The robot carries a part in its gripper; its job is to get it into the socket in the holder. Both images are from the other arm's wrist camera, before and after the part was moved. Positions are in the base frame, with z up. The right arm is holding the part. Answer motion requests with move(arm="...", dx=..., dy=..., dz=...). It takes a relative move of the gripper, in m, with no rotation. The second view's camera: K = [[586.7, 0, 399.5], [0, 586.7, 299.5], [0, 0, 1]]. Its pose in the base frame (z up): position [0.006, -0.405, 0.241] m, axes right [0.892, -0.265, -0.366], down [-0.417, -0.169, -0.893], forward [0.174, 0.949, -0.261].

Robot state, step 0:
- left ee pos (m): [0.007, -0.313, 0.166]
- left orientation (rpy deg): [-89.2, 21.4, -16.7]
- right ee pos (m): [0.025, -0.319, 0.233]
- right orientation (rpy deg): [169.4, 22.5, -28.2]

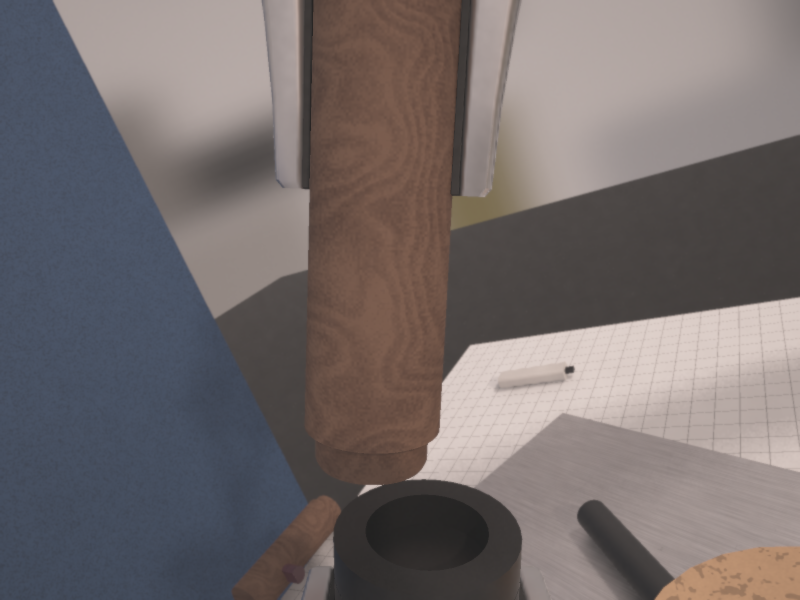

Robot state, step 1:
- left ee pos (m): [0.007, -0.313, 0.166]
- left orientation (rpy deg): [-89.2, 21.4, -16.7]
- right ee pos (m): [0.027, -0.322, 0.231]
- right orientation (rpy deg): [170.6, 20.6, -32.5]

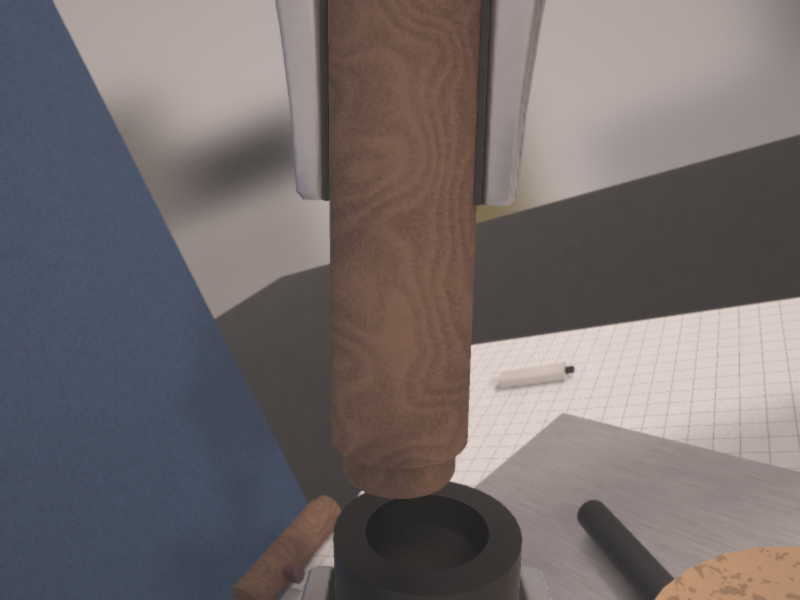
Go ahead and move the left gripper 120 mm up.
move(arm="left", dx=0.000, dy=0.000, dz=0.120)

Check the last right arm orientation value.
[170.6, 20.6, -32.5]
